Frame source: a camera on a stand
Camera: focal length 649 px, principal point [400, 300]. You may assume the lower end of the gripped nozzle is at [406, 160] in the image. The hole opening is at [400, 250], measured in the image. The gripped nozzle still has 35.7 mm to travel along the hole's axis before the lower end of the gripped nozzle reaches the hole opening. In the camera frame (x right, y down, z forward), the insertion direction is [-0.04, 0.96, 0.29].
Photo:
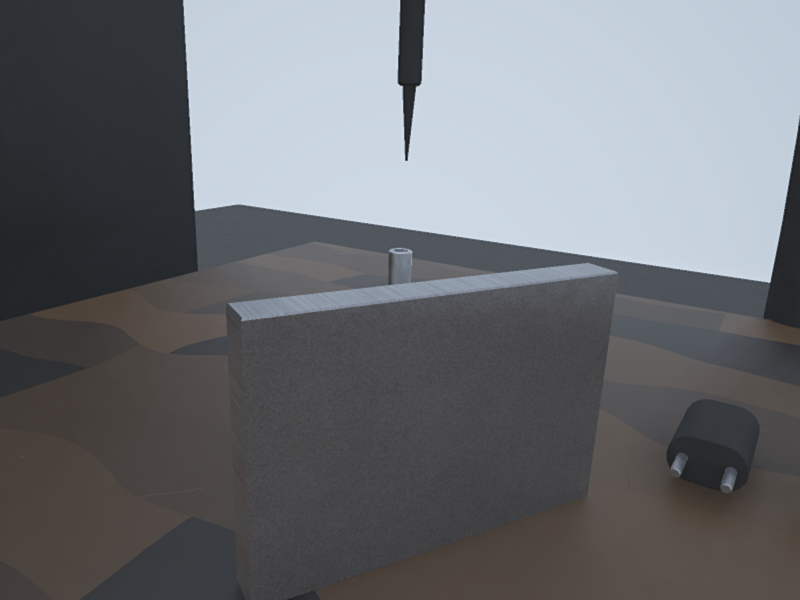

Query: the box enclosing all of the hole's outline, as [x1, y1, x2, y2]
[393, 248, 407, 252]
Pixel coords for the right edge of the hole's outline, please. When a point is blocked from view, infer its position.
[407, 250]
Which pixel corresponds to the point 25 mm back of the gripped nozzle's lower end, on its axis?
[409, 93]
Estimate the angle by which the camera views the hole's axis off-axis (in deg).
77.5
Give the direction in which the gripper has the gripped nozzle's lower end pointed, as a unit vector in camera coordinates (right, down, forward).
[-0.04, 0.96, 0.29]
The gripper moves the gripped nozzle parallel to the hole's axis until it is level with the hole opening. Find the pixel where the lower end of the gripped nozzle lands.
[402, 251]
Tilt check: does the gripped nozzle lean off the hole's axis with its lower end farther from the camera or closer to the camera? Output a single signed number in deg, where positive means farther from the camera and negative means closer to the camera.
0.0
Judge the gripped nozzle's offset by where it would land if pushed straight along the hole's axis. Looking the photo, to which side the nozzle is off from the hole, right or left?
Right
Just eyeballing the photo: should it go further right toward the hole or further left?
It should go further left.
